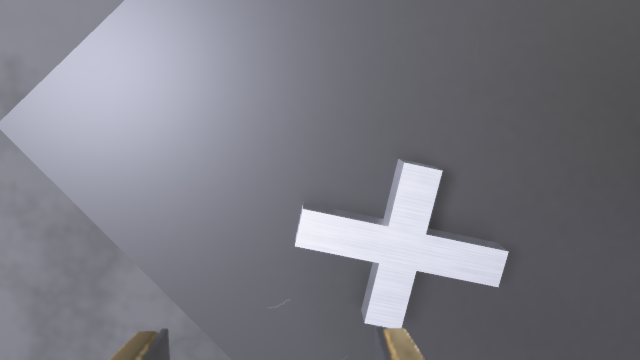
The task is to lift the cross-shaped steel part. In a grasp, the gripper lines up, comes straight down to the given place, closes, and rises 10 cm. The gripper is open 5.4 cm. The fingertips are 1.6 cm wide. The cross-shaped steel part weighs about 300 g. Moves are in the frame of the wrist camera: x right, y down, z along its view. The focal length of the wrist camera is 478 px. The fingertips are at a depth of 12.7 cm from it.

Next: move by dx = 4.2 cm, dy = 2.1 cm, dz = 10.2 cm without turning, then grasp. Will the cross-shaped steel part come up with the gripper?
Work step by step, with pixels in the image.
Open fingertips: (324, 322) and (437, 321)
Their height above the table: 0.9 cm
Way in: clear.
The fingers overlap it by 0.5 cm from their tips.
Width at the pads: 1.8 cm
Once gripped, the pads press on it about 5° from head-on.
Weight: about 300 g
Center of mass: (399, 244), 3.6 cm horizontally from the middle of where it's gripped
The pads can hold that.
Answer: Yes

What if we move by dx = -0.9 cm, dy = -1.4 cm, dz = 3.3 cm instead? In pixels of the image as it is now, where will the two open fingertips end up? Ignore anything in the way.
(172, 277) and (335, 275)

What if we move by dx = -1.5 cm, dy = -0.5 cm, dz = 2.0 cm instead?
(140, 316) and (317, 314)
